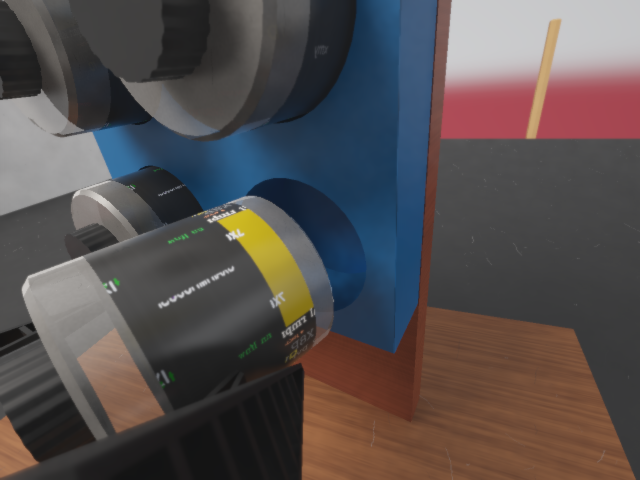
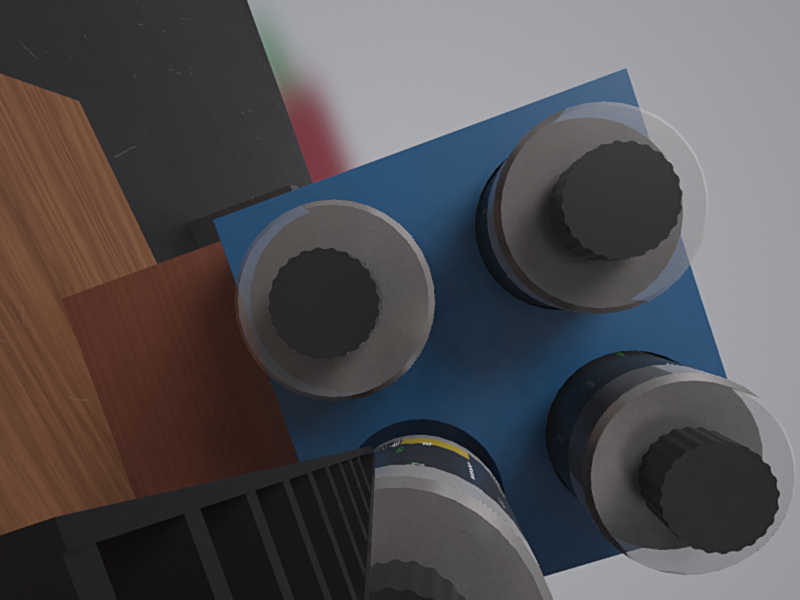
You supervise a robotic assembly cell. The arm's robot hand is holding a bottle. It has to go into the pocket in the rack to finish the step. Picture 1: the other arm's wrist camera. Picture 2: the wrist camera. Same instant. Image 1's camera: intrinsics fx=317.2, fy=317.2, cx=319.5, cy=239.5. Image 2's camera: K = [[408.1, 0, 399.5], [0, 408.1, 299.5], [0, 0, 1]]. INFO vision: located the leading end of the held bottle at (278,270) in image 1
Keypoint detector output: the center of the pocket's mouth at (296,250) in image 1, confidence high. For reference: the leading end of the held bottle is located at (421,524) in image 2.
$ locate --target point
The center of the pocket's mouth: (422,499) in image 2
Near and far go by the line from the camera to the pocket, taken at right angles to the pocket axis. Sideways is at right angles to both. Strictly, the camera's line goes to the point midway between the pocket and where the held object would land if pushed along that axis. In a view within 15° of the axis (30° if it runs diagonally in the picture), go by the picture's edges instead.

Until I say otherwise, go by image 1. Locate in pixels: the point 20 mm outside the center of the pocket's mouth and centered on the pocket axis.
(268,274)
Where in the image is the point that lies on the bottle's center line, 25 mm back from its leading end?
(225,300)
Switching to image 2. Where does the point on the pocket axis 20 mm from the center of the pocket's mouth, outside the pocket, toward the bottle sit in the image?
(422,529)
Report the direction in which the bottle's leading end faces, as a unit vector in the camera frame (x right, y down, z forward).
[0.11, 0.18, 0.98]
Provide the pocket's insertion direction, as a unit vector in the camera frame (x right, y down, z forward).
[0.05, -0.05, 1.00]
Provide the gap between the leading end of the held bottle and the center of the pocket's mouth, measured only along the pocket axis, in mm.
15.3
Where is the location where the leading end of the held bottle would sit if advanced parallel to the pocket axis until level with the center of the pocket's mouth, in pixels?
(421,503)
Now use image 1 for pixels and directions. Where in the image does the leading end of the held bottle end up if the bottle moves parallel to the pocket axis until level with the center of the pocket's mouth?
(298,252)
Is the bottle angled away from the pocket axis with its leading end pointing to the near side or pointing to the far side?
Near side
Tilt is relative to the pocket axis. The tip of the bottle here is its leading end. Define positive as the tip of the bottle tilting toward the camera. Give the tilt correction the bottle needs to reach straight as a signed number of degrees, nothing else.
-10
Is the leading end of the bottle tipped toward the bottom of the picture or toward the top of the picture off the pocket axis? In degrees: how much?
10° down
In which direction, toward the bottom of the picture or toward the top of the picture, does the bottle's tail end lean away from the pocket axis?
Up
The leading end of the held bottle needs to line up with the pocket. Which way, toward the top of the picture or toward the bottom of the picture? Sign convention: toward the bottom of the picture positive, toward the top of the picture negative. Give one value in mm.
-1.2
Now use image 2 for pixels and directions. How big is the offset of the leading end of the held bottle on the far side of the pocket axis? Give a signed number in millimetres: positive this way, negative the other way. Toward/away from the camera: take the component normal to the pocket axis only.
+1.3
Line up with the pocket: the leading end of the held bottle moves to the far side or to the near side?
Near side
